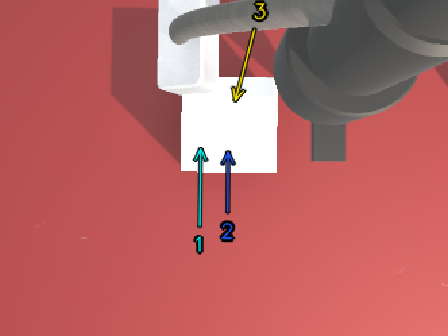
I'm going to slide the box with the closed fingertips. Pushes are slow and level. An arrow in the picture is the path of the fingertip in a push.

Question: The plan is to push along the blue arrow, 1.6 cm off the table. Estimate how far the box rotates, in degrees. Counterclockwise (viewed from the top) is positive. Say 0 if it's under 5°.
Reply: 0
